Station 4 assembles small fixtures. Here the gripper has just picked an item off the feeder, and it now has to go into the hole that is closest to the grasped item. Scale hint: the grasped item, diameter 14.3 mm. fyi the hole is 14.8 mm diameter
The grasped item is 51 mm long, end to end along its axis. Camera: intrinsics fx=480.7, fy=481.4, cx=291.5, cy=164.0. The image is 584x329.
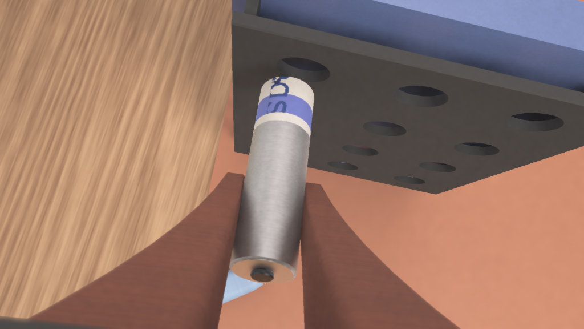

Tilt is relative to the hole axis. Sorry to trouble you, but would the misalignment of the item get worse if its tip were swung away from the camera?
Yes

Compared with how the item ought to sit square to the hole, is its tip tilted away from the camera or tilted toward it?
Away from the camera

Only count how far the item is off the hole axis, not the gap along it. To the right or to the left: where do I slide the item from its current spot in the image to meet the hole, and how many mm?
To the right, 3 mm

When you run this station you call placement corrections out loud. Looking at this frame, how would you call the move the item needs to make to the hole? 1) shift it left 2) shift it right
2

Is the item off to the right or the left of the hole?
It's off to the left.

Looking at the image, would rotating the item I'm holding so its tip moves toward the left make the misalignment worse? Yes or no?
Yes

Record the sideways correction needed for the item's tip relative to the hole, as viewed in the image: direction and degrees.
Right, 3.0°
